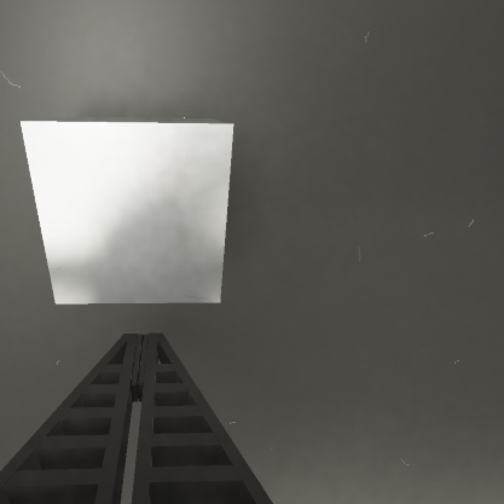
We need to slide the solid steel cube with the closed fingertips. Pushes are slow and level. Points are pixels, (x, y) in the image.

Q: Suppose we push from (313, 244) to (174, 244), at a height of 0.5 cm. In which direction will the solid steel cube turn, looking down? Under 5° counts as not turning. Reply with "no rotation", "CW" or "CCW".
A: CW
